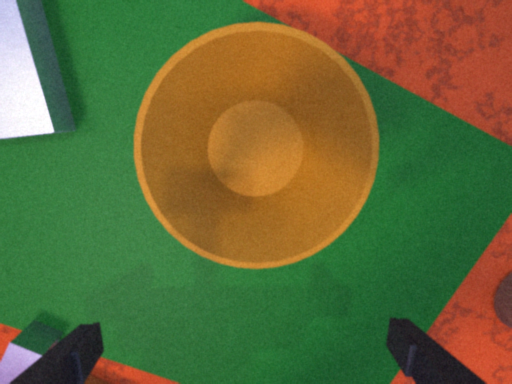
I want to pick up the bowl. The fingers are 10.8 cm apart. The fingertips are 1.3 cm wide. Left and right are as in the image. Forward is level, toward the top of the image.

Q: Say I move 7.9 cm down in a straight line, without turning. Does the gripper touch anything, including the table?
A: No
